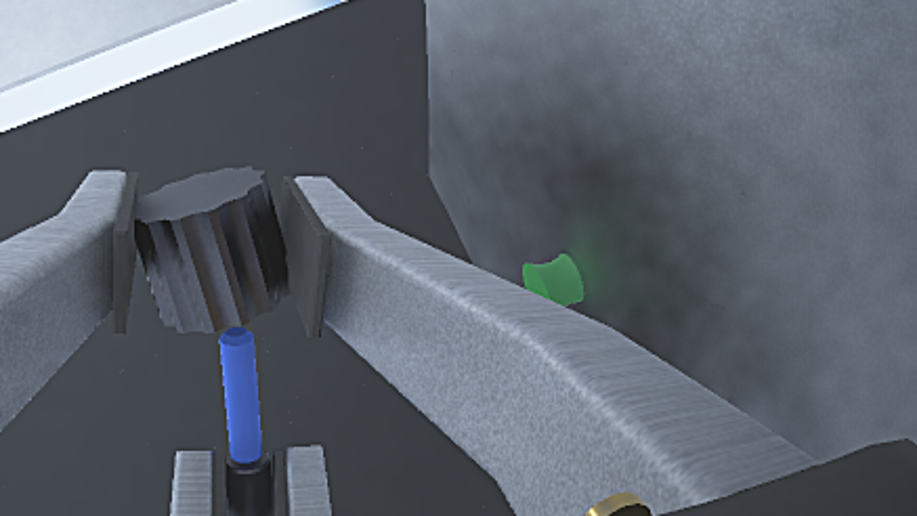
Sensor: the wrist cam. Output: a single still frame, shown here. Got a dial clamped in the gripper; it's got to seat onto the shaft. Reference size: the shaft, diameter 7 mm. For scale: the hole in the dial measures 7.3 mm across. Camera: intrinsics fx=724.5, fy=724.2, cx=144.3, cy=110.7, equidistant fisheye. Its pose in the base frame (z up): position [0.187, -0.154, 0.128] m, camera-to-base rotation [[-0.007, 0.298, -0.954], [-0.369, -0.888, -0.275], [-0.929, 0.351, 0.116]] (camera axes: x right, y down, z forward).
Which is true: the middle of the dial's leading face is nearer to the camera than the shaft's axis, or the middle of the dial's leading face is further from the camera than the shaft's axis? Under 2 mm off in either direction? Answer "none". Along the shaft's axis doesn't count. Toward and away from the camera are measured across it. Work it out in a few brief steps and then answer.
Leading end at [227, 298], shaft at [236, 331]
Gap along the axis ≈ 7.1 mm
Pushed straight on, it lands at [230, 329]
Its miss has a component of 2.9 px further from the camera
Scale that way ≈ 2.17 px/mm
Offset = 2.9 / 2.17 = 1.3 mm
Final answer: none
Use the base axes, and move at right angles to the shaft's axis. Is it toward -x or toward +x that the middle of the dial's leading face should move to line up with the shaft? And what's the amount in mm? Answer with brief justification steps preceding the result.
Move to the right ≈ 1.1 mm, along [0.05, -0.24, -0.97]
Move further from the camera ≈ -1.3 mm, along [-0.99, -0.16, -0.01]
x: 1.1 × 0.05 + -1.3 × -0.99 = 1.3 mm
Final answer: 1.3 mm +x
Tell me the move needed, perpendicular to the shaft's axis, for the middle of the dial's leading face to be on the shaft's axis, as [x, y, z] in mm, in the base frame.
[1.4, -0.1, -1.1]
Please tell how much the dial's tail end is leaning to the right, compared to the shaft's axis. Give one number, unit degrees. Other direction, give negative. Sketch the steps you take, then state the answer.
Leading end at [227, 298]
20 mm back along its center line: [199, 207]
If it were straight, that would be at [217, 203]
The difference has a component of 18.3 px to the left
At about 5.19 px/mm, that's 18.3 / 5.19 = 3.5 mm
Its tail end leans asin(3.5 / 20) = 10° that way, so its leading end points to the right
Final answer: -10
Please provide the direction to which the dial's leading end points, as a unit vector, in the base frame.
[0.15, -0.99, 0.07]
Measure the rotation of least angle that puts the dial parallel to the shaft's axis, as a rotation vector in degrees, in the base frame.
[-10, -1, 0]
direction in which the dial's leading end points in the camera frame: [0.30, 0.94, 0.14]
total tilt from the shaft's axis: 10 degrees
